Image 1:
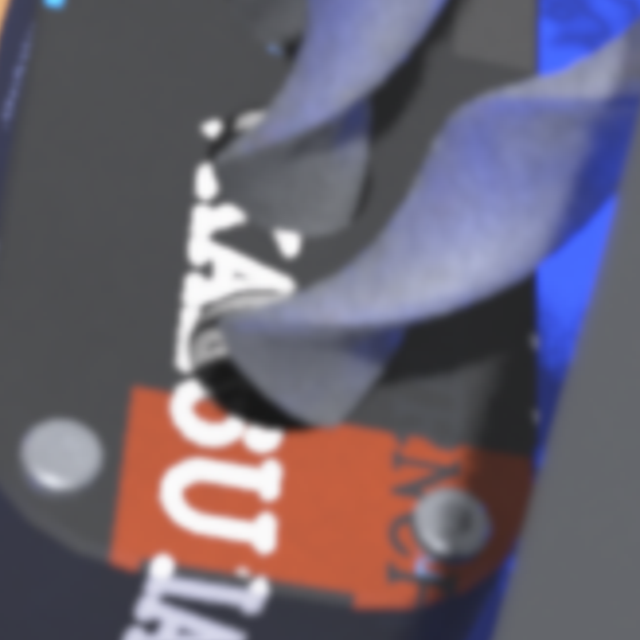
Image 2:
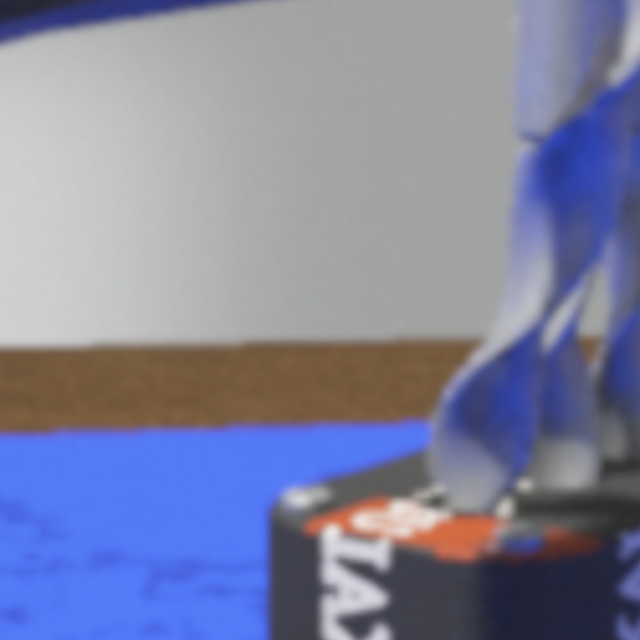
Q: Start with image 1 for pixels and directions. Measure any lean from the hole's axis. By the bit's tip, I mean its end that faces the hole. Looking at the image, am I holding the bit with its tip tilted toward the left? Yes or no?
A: Yes
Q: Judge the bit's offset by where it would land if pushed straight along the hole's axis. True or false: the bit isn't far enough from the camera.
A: True
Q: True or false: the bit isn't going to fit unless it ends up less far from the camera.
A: False
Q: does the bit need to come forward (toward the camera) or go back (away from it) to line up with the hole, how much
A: back, 2 mm
